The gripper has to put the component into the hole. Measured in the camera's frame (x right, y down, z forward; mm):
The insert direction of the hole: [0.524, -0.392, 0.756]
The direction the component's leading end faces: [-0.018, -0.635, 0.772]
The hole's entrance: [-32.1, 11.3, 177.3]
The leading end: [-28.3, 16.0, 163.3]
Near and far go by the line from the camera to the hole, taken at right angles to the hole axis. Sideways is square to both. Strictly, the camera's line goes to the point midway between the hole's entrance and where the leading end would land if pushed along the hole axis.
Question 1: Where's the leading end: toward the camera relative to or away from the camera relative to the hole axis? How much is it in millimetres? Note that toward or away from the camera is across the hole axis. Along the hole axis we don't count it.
toward, 9.6 mm
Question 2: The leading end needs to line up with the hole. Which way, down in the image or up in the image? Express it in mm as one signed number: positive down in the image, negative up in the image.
-5.5
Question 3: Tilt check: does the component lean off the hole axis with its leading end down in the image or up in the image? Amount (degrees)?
up, 30°
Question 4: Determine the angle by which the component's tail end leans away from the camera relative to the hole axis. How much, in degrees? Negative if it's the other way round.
-17
